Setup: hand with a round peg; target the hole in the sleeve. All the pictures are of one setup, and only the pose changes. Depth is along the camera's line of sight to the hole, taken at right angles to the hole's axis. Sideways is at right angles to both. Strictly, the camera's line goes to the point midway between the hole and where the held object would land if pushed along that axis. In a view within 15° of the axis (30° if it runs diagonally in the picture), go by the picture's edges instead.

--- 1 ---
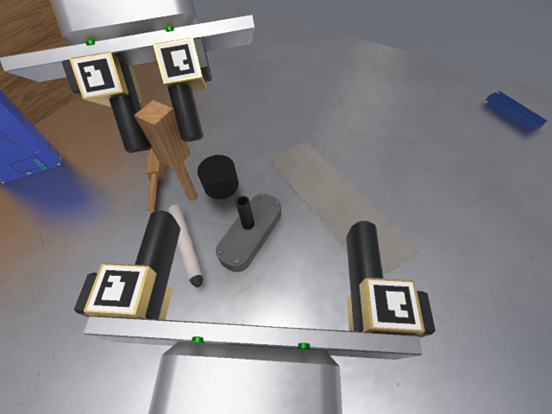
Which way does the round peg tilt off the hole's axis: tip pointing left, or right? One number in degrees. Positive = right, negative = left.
-1
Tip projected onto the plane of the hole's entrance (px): [198, 207]
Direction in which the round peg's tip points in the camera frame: [0.02, 0.54, 0.84]

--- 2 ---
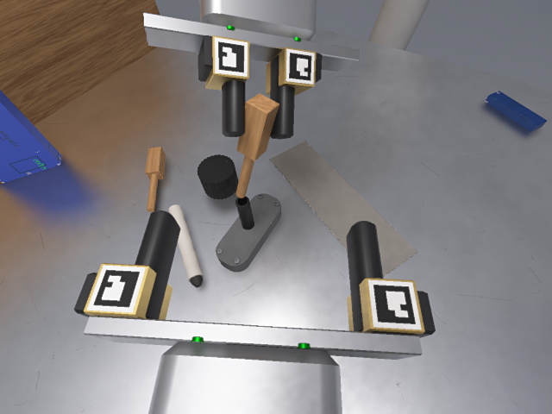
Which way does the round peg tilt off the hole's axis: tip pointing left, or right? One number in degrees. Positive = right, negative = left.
-18
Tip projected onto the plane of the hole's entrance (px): [242, 201]
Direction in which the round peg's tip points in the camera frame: [-0.24, 0.63, 0.74]

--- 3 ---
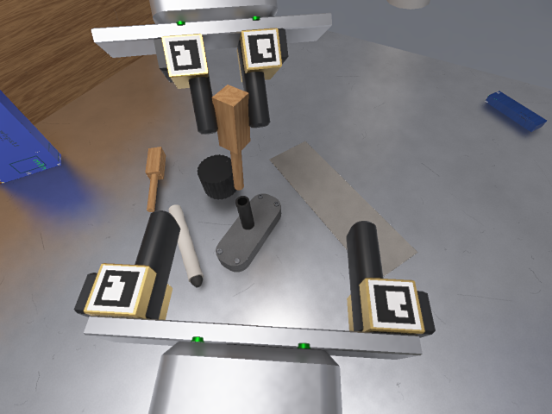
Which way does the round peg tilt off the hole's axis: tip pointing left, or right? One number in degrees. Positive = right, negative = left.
-5
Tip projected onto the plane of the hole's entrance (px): [241, 196]
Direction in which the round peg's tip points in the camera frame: [-0.04, 0.58, 0.82]

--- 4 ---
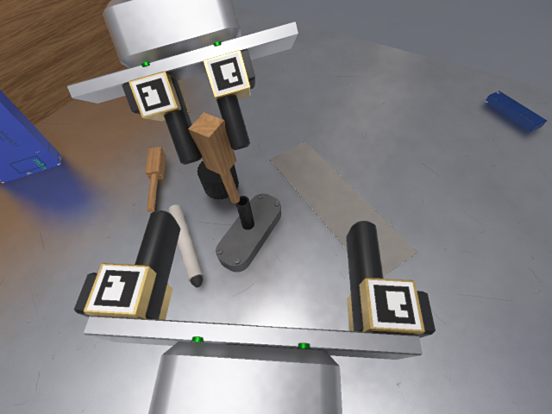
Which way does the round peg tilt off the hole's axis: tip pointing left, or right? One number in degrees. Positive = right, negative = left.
+3
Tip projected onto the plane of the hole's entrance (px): [236, 202]
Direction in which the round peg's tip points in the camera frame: [0.09, 0.50, 0.86]

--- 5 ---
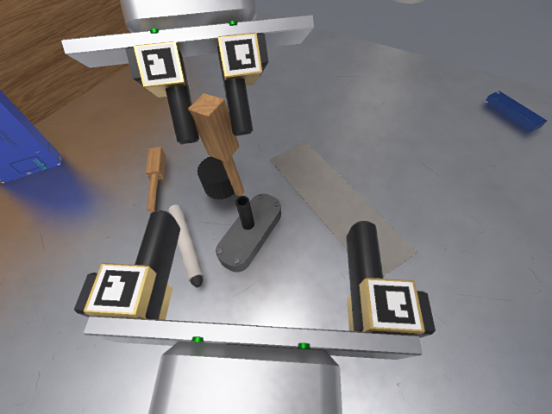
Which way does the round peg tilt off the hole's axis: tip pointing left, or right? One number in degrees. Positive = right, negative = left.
+4
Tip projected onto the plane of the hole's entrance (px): [242, 202]
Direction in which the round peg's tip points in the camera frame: [0.13, 0.54, 0.83]

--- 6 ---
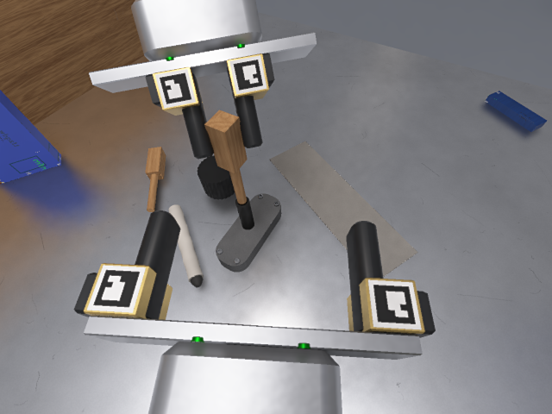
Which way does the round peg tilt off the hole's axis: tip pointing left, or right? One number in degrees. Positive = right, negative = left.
0
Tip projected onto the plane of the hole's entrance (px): [242, 201]
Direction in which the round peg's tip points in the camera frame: [0.05, 0.56, 0.83]

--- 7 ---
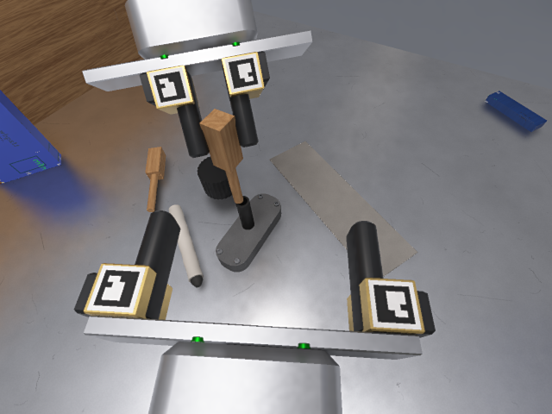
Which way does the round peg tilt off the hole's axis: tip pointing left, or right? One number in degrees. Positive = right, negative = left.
0
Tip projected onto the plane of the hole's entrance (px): [239, 201]
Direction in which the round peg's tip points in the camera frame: [0.05, 0.56, 0.83]
